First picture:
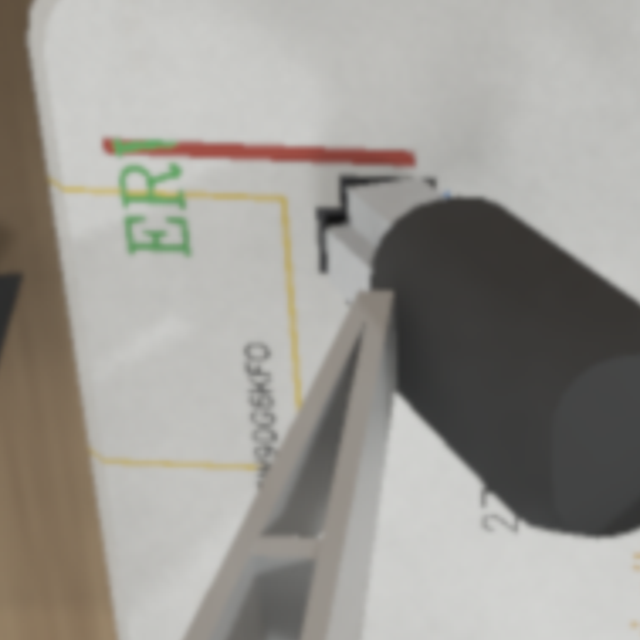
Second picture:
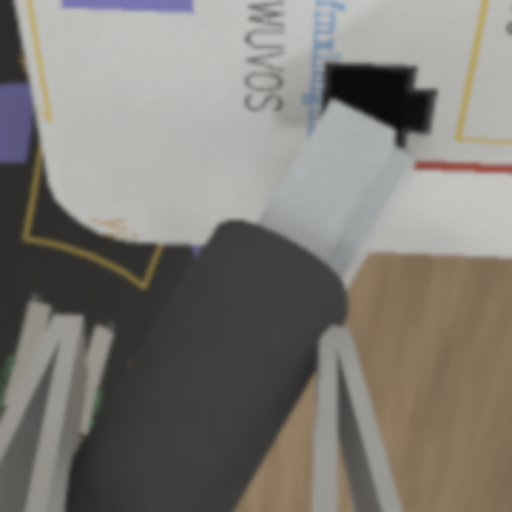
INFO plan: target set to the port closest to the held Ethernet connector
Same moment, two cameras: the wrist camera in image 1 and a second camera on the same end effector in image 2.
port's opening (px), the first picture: x=390, y=243
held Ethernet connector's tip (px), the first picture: x=386, y=245
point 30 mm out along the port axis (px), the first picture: x=338, y=446
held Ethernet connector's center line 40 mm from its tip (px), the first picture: x=580, y=412
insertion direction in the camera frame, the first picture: [0.02, -0.53, 0.85]
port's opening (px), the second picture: x=366, y=109
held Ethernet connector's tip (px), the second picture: x=363, y=140
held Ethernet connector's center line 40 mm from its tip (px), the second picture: x=146, y=499
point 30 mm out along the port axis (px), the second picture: x=363, y=386
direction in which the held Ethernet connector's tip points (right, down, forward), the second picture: [0.50, -0.82, 0.27]
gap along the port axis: 2.7 mm
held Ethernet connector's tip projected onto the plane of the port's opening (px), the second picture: x=363, y=118
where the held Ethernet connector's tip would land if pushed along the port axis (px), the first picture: x=390, y=229

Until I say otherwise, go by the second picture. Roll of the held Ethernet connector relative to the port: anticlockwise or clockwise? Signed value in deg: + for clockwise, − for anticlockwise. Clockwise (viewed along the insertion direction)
0

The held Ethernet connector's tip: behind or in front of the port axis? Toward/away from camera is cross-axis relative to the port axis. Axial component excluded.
behind

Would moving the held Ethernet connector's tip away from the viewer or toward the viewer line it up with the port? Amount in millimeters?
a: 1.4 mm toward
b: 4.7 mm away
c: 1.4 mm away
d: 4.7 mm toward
a

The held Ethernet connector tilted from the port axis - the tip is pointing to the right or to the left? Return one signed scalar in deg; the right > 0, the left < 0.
28

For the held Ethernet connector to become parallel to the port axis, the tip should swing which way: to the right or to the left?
left

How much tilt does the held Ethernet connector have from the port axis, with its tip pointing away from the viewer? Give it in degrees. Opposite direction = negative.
-11

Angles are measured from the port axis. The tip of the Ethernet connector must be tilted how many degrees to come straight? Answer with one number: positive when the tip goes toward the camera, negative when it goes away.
-11°
